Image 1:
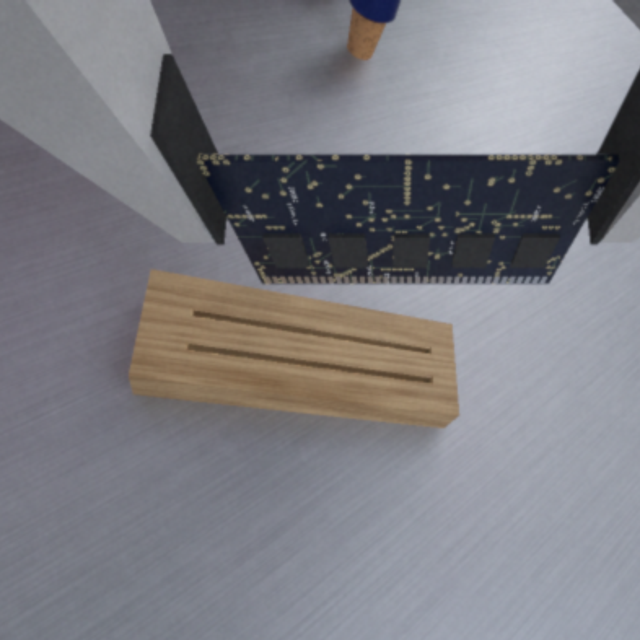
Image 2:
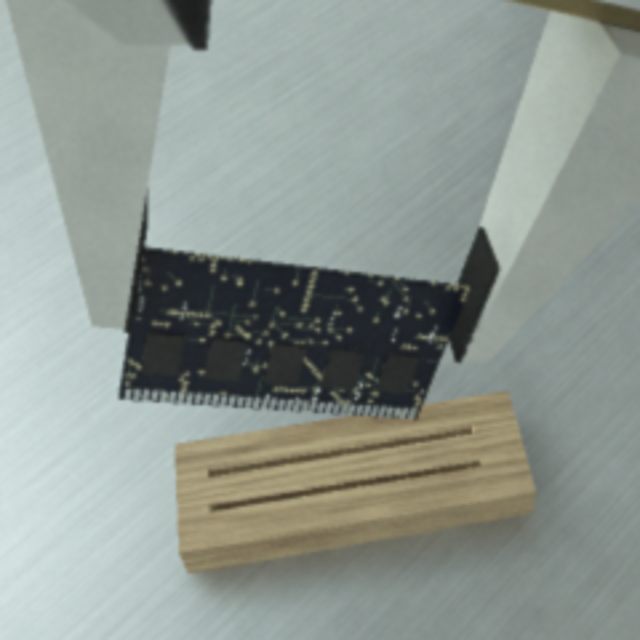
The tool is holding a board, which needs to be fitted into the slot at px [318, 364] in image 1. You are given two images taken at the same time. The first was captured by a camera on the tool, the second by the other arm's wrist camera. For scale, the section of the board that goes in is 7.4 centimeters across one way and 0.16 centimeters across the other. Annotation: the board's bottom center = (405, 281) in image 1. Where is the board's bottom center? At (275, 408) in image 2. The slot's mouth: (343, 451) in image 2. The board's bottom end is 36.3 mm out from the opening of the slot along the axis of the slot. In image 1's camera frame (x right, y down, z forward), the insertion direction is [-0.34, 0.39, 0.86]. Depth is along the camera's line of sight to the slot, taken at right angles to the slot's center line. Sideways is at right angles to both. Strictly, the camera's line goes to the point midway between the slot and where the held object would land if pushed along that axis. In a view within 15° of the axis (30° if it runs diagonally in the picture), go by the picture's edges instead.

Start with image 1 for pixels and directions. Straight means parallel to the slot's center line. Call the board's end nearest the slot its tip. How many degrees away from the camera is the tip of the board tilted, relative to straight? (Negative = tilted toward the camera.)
16°
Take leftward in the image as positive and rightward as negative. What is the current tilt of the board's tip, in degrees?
-15°
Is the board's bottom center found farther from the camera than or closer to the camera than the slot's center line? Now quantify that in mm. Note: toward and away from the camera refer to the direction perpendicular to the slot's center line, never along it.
Farther, 12.9 mm
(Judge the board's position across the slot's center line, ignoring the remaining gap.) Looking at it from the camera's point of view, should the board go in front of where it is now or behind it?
front
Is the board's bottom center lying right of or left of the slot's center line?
Right
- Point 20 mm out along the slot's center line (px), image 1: (334, 330)
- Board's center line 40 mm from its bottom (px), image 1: (408, 173)
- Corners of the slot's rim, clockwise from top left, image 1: (192, 343), (428, 376), (428, 382), (191, 349)
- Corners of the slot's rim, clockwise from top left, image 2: (213, 469), (468, 427), (469, 433), (214, 475)
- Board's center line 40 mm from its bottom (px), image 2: (310, 283)
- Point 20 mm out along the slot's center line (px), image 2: (336, 410)
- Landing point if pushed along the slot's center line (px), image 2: (293, 483)
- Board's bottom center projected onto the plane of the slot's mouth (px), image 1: (365, 348)
